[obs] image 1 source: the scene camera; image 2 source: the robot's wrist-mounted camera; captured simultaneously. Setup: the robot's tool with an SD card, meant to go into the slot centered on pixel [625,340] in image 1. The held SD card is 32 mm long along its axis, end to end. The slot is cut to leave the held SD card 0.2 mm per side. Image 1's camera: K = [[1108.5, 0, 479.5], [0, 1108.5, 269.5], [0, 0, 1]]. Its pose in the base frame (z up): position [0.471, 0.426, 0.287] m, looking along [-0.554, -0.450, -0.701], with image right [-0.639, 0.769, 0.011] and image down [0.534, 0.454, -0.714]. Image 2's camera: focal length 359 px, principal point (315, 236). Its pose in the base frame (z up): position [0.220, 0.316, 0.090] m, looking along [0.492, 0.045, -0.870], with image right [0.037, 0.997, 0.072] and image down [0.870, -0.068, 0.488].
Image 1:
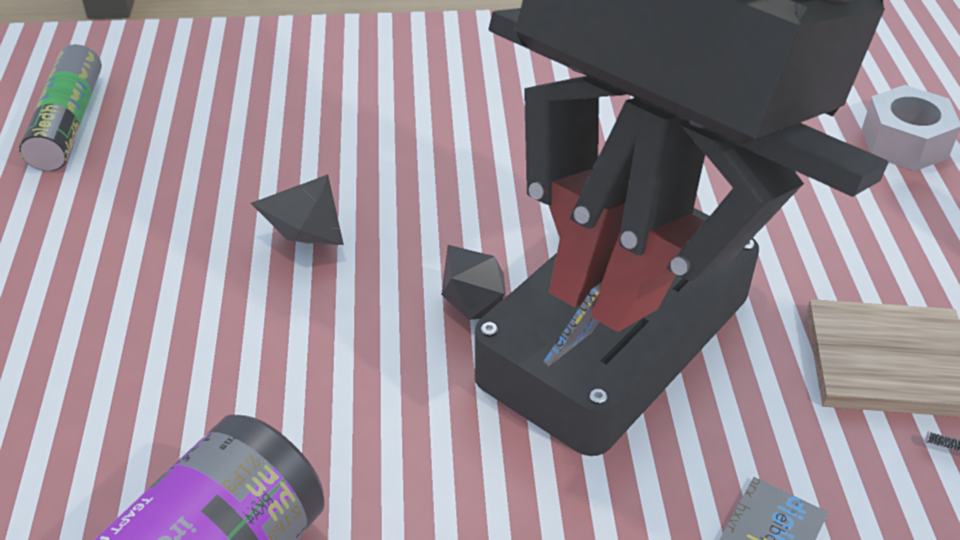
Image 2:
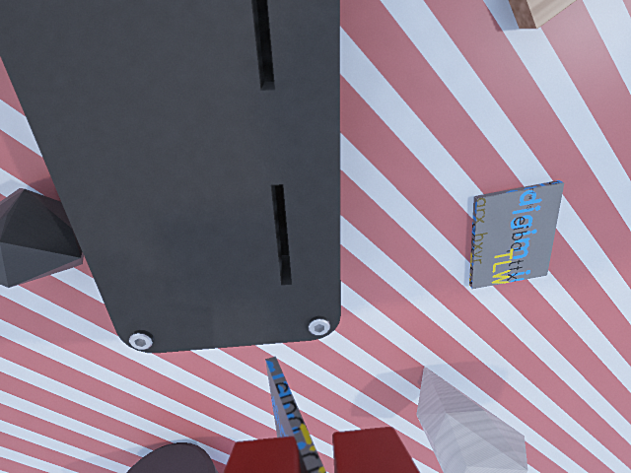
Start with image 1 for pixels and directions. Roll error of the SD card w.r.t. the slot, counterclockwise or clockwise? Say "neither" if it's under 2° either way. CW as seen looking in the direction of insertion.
neither
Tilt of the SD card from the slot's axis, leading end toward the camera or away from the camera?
toward
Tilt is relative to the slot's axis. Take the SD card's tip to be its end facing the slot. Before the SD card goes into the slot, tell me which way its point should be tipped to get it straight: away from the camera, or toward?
Away
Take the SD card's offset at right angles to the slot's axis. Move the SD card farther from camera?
Yes
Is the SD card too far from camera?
No
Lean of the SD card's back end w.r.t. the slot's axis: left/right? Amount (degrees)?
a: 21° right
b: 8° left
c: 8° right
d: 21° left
a
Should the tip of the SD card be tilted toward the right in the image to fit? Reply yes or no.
yes
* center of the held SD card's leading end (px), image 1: (568, 347)
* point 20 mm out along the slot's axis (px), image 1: (631, 297)
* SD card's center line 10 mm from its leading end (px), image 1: (582, 325)
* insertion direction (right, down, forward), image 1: [-0.01, 0.71, 0.70]
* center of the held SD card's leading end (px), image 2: (277, 408)
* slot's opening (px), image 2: (282, 238)
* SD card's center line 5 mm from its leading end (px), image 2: (284, 425)
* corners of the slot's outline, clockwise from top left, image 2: (270, 185), (283, 184), (292, 284), (281, 285)
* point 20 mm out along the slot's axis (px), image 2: (281, 299)
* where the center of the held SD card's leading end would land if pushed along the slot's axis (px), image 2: (279, 338)
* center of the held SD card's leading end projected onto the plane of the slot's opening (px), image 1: (563, 389)
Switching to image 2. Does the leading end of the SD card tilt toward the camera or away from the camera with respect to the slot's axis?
away
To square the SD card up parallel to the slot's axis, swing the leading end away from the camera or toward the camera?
toward
